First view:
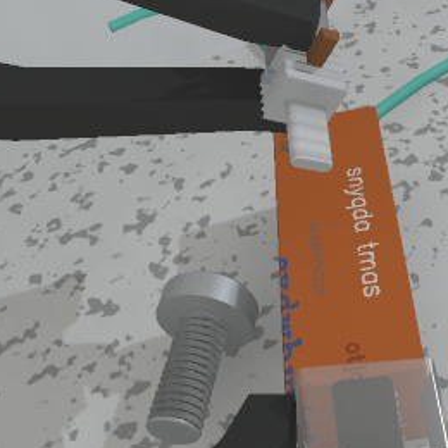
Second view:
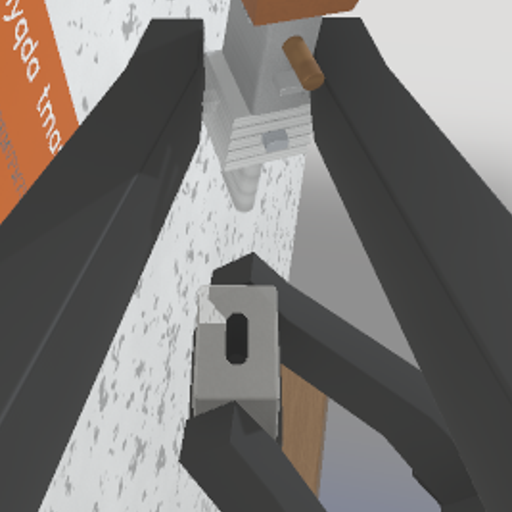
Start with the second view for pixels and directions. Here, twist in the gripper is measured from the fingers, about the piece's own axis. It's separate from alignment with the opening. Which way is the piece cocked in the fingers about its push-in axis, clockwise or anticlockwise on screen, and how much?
anticlockwise, 20.6°

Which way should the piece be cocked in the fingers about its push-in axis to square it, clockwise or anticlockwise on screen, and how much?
clockwise, 20.6°

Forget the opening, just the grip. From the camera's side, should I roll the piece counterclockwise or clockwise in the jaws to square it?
clockwise

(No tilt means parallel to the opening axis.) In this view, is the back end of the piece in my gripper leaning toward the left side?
No

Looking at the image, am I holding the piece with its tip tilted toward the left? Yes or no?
Yes

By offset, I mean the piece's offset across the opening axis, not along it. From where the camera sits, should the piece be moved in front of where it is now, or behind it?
behind

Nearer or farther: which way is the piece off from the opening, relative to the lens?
Nearer

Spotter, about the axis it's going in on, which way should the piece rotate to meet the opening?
Clockwise

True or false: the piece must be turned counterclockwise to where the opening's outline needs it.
False

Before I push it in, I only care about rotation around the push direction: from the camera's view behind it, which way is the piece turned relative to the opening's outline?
Counterclockwise
